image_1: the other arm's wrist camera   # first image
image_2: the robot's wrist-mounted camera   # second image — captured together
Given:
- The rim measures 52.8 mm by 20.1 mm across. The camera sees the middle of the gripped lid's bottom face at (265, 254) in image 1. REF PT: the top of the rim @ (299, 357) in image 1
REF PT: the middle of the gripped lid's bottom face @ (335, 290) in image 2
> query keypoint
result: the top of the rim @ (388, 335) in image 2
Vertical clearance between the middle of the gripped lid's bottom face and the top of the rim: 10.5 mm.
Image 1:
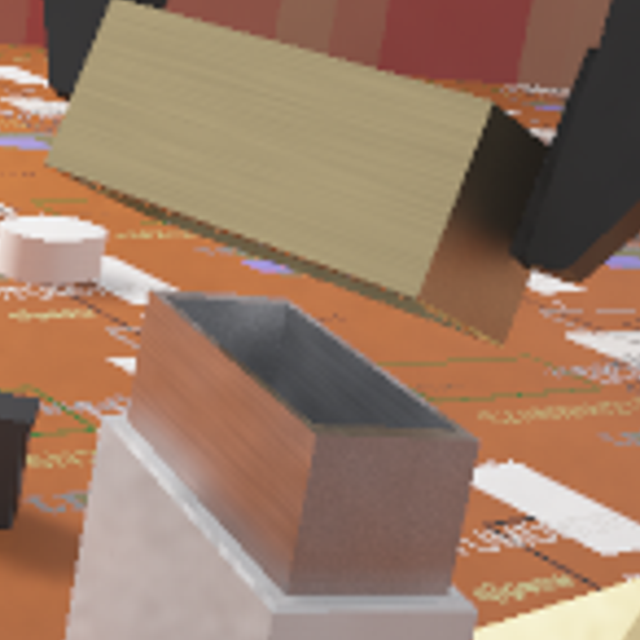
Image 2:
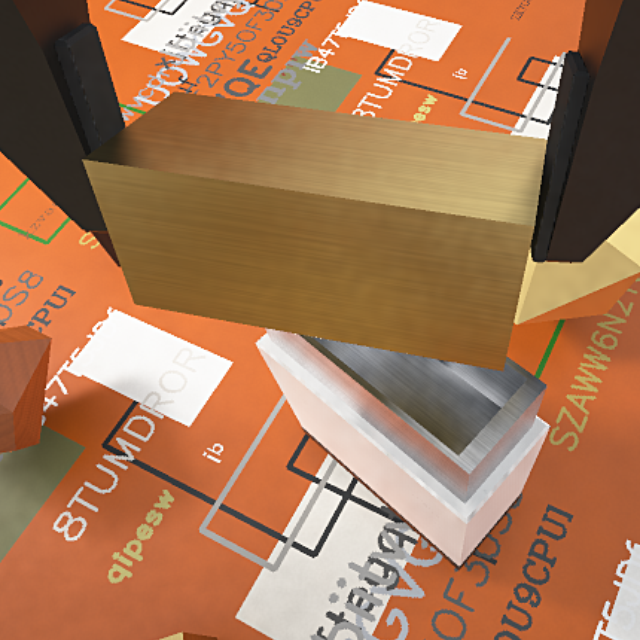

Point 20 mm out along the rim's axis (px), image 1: (329, 195)
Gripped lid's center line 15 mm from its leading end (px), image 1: (311, 140)
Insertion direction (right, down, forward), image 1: [-0.17, 0.97, 0.17]
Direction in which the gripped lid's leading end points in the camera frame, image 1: [-0.38, 0.92, -0.09]
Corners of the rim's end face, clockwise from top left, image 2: (245, 291), (323, 224), (547, 385), (469, 474)
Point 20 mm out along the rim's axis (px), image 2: (377, 265)
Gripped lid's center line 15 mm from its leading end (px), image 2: (330, 205)
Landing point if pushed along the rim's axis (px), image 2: (345, 324)
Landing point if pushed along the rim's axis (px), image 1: (250, 336)
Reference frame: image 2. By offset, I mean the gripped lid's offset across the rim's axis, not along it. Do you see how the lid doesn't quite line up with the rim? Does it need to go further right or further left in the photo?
It needs to go further right.
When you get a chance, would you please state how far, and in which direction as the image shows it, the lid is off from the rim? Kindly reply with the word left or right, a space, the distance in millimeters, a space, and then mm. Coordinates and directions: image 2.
left 7 mm
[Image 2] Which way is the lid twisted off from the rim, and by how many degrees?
Counterclockwise, 29°
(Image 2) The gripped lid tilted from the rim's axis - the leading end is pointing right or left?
Left
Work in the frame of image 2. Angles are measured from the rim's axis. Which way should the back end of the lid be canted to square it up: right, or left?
It should be canted left.
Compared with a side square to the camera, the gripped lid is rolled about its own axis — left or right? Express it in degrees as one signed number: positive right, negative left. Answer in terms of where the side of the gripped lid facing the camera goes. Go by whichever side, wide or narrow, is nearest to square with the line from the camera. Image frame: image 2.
-19
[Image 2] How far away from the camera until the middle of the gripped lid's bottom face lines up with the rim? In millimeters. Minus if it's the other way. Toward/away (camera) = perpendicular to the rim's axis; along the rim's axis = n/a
-4
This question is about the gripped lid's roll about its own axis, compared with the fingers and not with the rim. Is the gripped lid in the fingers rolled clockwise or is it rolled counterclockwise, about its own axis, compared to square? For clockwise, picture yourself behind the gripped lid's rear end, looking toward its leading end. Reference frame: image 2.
Clockwise
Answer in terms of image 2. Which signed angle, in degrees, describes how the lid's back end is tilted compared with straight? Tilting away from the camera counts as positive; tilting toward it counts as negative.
+17°
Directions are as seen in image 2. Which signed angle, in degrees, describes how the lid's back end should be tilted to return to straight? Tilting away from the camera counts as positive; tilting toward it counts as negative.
-17°
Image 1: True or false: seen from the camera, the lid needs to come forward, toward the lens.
True
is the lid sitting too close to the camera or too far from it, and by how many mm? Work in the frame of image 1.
too far from the camera, 5 mm
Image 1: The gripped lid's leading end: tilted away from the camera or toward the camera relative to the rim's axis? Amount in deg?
16 deg toward
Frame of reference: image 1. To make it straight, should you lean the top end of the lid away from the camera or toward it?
toward
